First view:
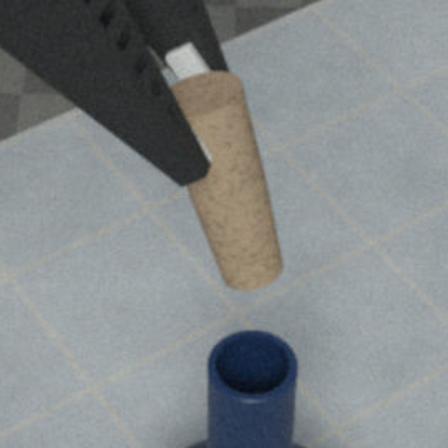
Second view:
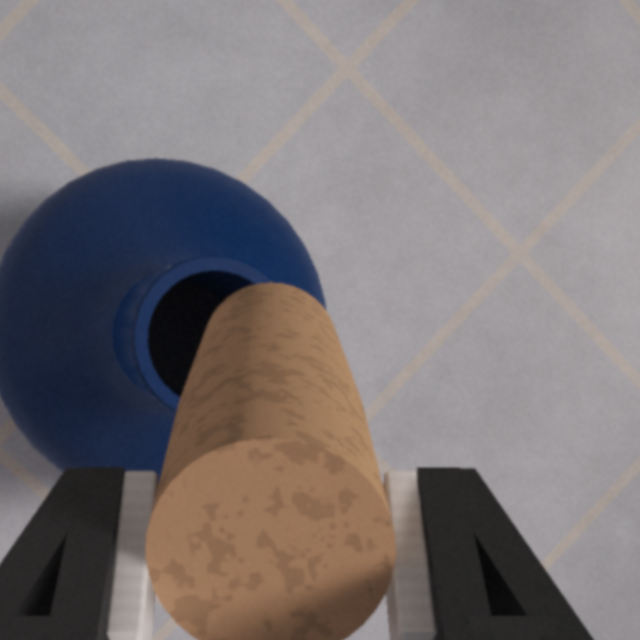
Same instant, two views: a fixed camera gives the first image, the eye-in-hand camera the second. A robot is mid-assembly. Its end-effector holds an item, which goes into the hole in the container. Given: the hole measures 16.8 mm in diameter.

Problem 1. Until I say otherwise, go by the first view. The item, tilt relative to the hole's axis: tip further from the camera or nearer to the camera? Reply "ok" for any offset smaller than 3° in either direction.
nearer

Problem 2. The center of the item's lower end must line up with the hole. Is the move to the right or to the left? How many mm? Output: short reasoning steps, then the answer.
Tip at [252, 271], hole at [252, 364]
Gap along the axis ≈ 33.6 mm
Pushed straight in, it lands at [249, 367]
Its miss has a component of 2.5 px to the left
Scale that way ≈ 4.42 px/mm
Offset = 2.5 / 4.42 = 0.6 mm
Answer: 0.6 mm right

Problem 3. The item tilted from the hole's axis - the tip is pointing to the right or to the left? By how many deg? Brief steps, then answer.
Tip at [252, 271]
30 mm back along its center line: [217, 153]
If it were straight, that would be at [256, 171]
The difference has a component of 39.3 px to the left
At about 5.08 px/mm, that's 39.3 / 5.08 = 7.7 mm
Its tail end leans asin(7.7 / 30) = 15° that way, so its tip points to the right
Answer: 15° right

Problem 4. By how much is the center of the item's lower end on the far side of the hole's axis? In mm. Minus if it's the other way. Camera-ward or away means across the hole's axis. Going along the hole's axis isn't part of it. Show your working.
Tip at [252, 271], hole at [252, 364]
Gap along the axis ≈ 33.6 mm
Pushed straight in, it lands at [249, 367]
Its miss has a component of 3.1 px nearer to the camera
Scale that way ≈ 3.54 px/mm
Offset = 3.1 / 3.54 = 0.9 mm
Answer: -0.9
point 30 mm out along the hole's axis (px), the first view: [255, 279]
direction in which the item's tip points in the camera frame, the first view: [0.25, 0.78, 0.58]
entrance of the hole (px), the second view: [215, 339]
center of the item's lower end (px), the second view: [270, 348]
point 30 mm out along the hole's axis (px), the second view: [255, 343]
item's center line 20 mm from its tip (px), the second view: [270, 423]
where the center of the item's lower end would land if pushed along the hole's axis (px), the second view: [223, 342]
